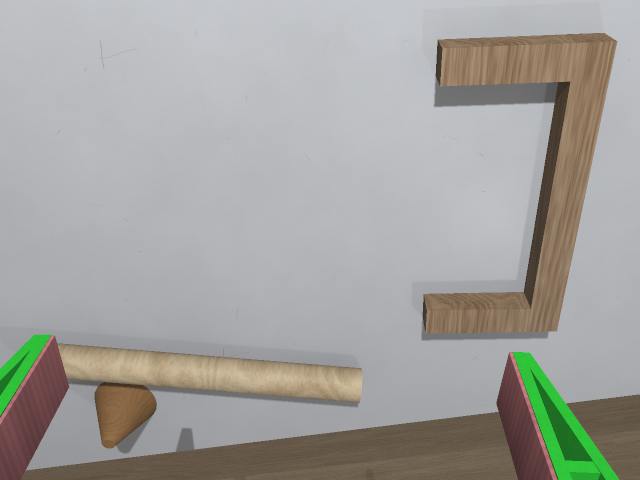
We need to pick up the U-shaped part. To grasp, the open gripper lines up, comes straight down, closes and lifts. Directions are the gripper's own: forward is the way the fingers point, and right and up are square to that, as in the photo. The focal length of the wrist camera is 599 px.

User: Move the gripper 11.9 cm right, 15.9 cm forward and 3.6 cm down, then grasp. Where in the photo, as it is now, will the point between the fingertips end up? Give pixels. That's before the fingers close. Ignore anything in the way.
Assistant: (556, 198)

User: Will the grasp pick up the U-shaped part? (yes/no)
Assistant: yes

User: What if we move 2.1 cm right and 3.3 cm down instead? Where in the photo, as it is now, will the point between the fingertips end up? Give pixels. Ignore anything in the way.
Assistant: (363, 466)

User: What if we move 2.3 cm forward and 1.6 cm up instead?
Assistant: (288, 255)

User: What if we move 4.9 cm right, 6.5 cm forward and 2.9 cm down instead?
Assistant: (438, 303)

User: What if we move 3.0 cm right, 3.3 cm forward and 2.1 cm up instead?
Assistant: (406, 222)
